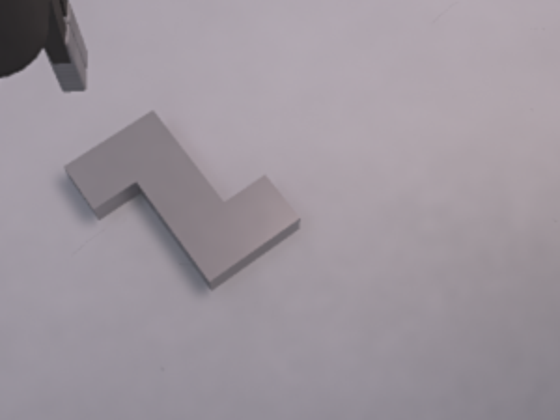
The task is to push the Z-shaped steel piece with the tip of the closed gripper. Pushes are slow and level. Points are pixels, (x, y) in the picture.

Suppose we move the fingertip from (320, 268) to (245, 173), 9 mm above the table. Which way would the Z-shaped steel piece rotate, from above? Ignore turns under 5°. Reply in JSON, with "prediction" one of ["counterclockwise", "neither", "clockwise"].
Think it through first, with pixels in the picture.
In the picture, it goes mostly up.
The center of mass is at (181, 197).
The push's line passes right of the center of mass.
Pushing up, right of the center of mass, turns it counterclockwise.
Answer: {"prediction": "counterclockwise"}
